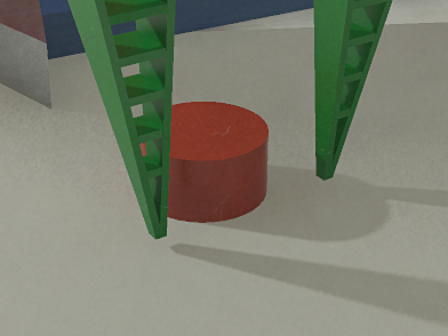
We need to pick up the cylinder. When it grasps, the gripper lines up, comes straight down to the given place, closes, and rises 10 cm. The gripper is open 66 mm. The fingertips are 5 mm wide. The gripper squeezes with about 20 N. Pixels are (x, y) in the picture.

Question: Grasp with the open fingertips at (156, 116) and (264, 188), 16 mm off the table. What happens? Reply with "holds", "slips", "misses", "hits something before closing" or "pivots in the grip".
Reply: holds
